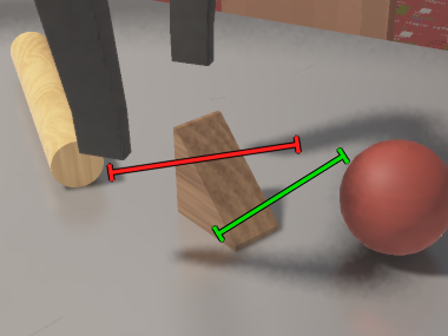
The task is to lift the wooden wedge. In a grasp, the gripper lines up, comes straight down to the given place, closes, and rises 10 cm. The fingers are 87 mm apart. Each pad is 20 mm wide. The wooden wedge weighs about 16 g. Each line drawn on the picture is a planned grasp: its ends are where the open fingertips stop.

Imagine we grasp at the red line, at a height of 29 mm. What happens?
It's held firmly, and lifts cleanly.
